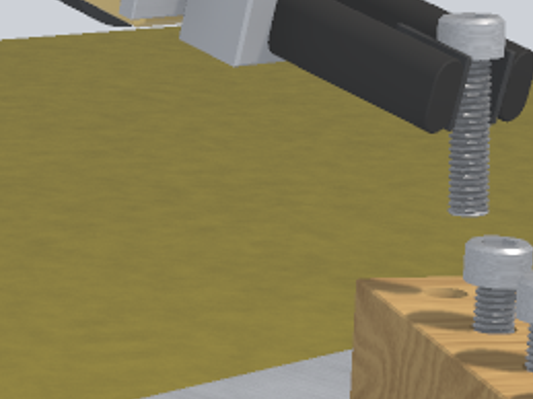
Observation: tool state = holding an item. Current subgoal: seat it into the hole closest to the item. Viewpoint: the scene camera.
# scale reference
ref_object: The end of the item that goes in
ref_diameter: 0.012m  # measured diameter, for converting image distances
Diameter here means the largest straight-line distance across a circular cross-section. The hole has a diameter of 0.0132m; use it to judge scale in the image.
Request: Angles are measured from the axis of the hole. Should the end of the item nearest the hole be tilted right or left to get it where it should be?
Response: left
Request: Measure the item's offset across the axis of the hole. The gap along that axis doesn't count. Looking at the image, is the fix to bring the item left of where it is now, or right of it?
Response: The fix is to bring it left.
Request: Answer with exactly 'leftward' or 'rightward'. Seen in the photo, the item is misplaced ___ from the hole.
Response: rightward
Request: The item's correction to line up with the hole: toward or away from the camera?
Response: Away
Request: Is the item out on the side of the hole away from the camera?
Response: No
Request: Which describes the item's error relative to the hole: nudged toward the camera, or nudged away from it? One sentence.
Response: It's nudged toward the camera.
